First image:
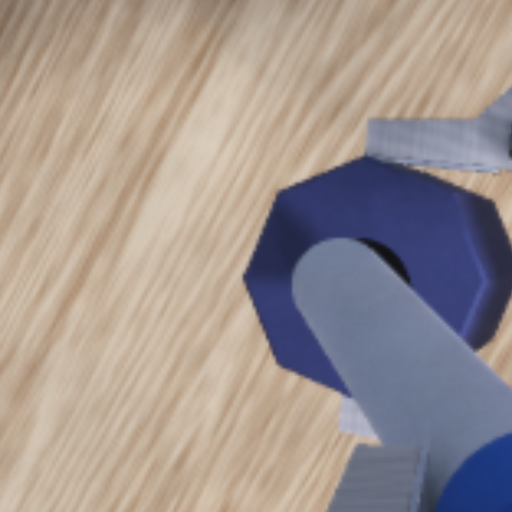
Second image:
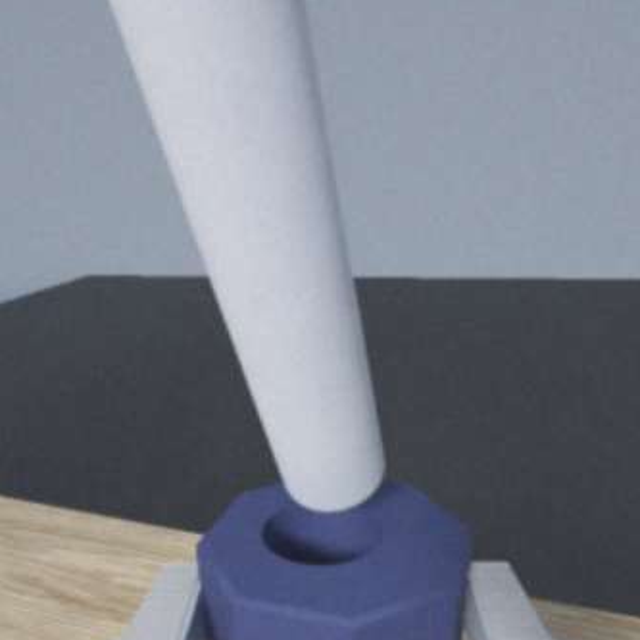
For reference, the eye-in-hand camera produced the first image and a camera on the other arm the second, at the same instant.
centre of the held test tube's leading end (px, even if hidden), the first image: (337, 282)
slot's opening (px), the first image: (357, 291)
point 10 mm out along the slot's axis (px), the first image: (344, 294)
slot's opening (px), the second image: (322, 531)
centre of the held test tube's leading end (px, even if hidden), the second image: (334, 471)
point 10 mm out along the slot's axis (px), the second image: (321, 479)
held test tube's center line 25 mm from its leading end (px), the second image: (306, 366)
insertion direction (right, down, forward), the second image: [0.00, 0.91, 0.41]
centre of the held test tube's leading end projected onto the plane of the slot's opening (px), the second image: (334, 527)
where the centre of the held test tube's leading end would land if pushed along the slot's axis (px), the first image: (352, 280)
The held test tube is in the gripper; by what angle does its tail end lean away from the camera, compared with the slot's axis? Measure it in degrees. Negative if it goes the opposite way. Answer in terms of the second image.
-26
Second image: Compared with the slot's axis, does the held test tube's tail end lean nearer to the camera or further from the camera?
nearer
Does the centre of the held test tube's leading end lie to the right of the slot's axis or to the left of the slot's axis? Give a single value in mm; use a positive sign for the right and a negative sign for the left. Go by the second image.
2
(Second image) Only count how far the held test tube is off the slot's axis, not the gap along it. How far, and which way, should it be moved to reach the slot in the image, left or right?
2 mm left
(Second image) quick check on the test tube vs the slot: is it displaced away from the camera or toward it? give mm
away from the camera, 1 mm
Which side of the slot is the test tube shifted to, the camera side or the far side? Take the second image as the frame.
The far side, 1 mm.
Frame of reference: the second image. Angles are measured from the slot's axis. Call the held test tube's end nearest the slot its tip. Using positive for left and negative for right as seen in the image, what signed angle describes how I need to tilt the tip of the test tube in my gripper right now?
9°
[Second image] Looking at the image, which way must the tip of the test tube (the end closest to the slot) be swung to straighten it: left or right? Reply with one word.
left
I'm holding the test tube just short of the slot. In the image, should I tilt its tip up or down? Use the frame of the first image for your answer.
Down
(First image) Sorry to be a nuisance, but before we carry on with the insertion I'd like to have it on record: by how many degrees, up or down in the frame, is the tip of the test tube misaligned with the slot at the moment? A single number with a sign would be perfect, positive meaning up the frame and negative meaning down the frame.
+11°
